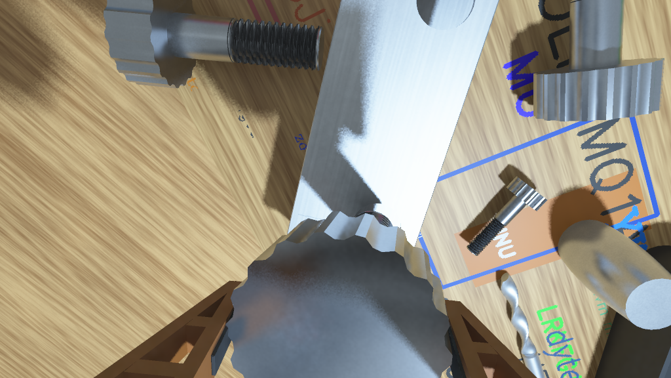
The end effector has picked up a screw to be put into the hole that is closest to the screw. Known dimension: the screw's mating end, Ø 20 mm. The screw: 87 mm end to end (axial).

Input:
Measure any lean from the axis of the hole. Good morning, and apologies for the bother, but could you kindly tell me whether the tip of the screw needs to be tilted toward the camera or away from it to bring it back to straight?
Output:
Toward

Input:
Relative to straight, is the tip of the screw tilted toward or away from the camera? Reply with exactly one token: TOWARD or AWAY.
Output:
AWAY

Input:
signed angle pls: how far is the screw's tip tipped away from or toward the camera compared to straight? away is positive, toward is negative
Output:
+7°

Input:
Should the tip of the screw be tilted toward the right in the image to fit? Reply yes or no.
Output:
no

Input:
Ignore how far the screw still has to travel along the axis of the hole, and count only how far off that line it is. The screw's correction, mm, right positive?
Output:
2 mm

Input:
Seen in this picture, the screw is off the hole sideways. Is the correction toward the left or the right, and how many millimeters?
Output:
Toward the right, 2 mm

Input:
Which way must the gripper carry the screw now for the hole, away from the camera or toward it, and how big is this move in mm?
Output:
Away from the camera, 1 mm.

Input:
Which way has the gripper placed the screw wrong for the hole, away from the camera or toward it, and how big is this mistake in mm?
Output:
Toward the camera, 1 mm.

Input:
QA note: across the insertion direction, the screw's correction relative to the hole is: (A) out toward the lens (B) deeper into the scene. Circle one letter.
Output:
B
